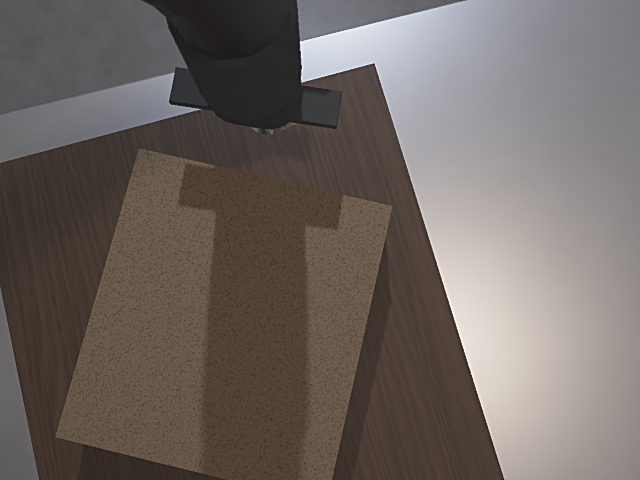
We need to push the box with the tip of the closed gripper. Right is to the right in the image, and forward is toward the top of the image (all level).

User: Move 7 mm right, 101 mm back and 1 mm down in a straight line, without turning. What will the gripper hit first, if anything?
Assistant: The box
